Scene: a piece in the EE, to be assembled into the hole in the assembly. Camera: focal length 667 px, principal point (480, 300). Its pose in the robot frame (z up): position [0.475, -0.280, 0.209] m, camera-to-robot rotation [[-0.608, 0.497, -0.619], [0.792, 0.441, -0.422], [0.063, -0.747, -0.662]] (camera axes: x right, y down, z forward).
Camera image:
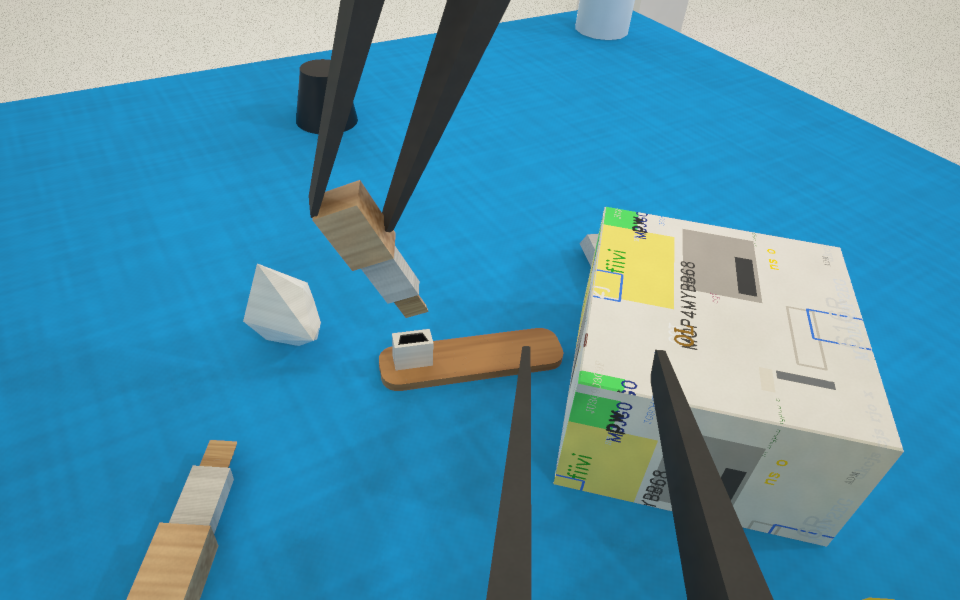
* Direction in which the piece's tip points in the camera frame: [0.36, 0.60, 0.71]
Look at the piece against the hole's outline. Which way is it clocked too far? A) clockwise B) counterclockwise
A
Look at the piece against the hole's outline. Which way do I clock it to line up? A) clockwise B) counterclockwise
B
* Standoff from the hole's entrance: 16.4 mm
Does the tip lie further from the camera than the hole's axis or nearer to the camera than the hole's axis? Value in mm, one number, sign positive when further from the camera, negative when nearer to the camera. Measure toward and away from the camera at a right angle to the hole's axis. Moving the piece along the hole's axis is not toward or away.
-2.0
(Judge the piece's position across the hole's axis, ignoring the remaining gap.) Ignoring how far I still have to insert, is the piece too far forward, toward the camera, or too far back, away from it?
It's too far forward.
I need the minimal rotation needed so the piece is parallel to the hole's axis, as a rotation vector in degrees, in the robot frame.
[-15, -21, 0]
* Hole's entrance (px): (412, 338)
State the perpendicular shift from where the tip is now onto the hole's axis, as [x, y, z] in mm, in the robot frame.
[-0.2, -2.8, 0.0]
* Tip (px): (417, 311)
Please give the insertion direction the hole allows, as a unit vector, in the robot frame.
[0.00, 0.00, -1.00]
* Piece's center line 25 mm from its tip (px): (387, 270)
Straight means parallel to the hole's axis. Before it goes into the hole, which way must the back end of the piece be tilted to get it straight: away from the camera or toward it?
The back end must be tilted 7° away from the camera.
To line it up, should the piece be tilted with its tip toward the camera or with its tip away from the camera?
Tilt it 7° with its tip toward the camera.
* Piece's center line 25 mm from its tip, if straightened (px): (417, 260)
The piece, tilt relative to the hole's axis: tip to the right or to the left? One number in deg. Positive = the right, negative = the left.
25
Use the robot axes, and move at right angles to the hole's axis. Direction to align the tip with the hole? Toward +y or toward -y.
-y
